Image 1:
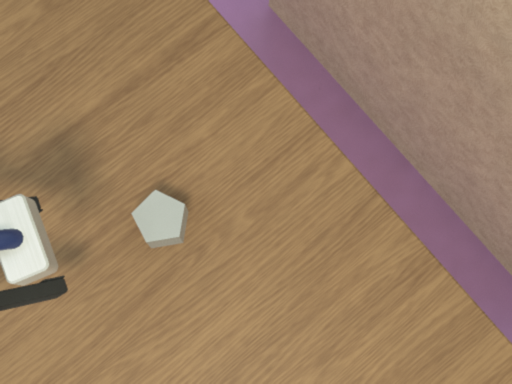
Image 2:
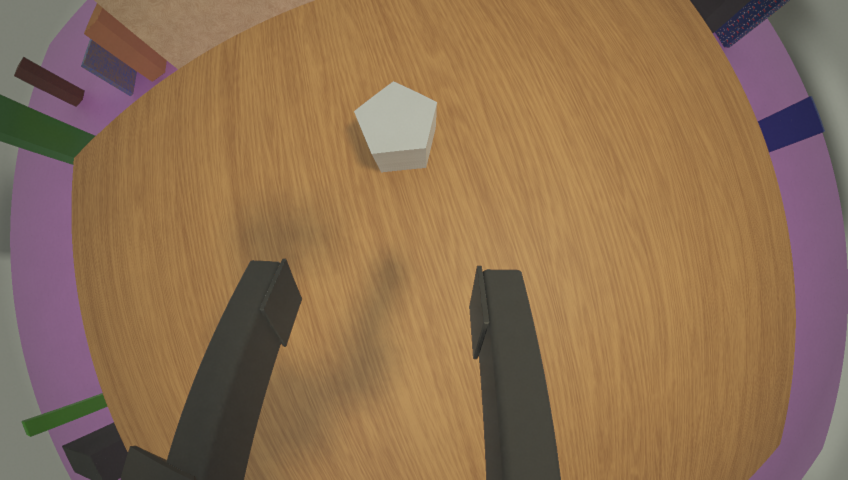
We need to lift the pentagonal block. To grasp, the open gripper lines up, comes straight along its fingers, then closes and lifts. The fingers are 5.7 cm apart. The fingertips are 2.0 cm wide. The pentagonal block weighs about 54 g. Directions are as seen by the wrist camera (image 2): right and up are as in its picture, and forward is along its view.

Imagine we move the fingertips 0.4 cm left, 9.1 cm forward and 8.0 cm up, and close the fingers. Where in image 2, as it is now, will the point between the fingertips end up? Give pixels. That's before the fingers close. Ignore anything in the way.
(396, 133)

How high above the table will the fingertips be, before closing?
2.3 cm

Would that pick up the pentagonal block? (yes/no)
yes
